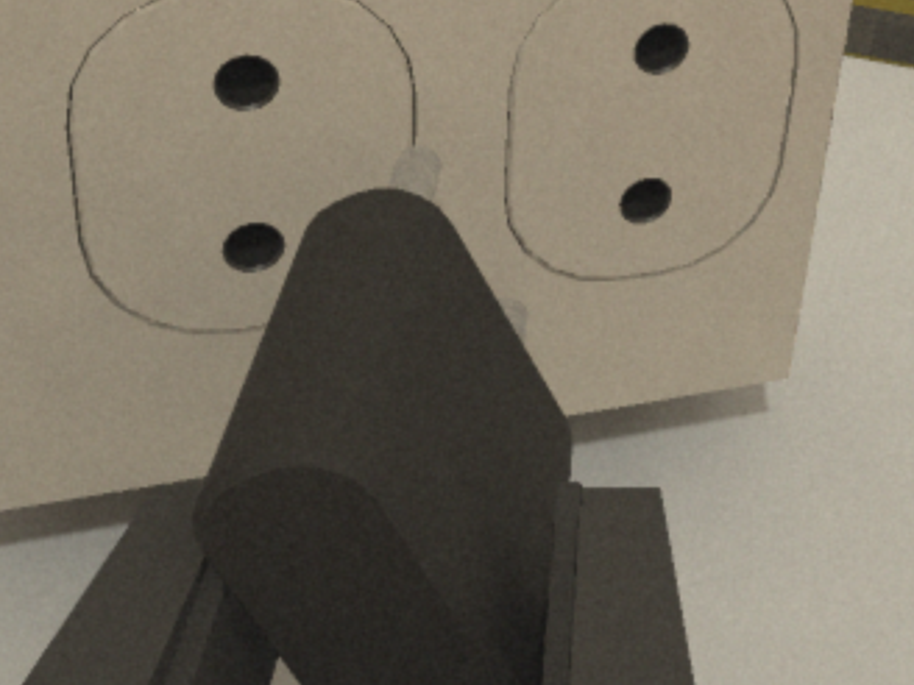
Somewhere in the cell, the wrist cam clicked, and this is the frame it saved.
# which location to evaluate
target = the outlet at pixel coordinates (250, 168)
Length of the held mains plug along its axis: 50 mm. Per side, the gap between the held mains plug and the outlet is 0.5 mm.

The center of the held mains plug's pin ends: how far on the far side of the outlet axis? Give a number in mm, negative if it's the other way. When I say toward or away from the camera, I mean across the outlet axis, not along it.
+10
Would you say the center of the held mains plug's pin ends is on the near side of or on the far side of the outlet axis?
Far side
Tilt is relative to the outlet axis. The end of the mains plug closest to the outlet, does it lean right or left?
It leans right.
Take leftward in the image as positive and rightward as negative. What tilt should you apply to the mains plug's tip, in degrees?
17°
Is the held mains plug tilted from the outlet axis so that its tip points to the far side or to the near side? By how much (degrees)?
7° to the far side
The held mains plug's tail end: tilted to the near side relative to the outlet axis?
Yes
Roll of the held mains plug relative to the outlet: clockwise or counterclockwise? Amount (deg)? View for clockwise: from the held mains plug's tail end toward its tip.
29° counterclockwise
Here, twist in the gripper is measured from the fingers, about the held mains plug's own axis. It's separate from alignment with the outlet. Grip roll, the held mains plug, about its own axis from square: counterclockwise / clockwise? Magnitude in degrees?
25° counterclockwise
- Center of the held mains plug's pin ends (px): (464, 239)
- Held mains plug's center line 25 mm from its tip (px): (430, 404)
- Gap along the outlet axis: 8 mm
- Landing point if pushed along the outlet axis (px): (448, 194)
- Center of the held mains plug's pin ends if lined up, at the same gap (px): (257, 214)
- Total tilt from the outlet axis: 19°
